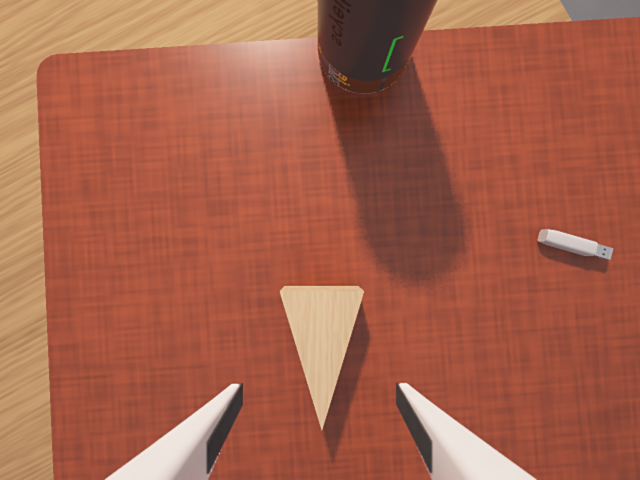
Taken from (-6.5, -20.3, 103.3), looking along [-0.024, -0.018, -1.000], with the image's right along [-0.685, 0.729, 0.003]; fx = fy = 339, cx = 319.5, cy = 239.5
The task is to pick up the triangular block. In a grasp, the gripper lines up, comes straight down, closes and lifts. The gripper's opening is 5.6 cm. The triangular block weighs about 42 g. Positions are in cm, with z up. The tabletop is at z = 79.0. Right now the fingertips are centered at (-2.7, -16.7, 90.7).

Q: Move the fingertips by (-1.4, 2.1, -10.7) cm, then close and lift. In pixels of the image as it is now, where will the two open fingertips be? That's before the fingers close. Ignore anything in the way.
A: (315, 333) and (397, 333)

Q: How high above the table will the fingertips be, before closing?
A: 1.0 cm

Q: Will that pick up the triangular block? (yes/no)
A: no

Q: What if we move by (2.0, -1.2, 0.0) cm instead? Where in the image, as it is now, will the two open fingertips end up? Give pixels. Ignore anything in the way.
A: (180, 411) and (333, 410)

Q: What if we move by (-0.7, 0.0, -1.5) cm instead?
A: (262, 366) and (398, 365)

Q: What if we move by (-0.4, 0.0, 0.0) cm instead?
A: (249, 386) and (402, 386)

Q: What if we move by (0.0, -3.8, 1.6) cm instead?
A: (146, 333) and (320, 332)

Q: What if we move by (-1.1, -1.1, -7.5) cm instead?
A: (270, 312) and (366, 312)

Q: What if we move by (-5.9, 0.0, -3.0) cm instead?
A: (345, 271) and (467, 271)

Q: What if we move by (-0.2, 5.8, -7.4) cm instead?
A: (345, 405) and (442, 405)
